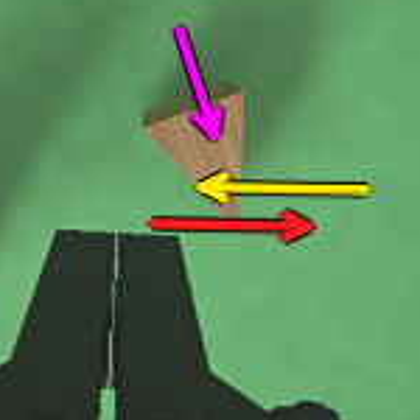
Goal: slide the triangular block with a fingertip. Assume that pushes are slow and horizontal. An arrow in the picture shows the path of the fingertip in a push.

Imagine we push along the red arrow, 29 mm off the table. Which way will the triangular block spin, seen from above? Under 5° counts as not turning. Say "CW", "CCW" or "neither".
CCW
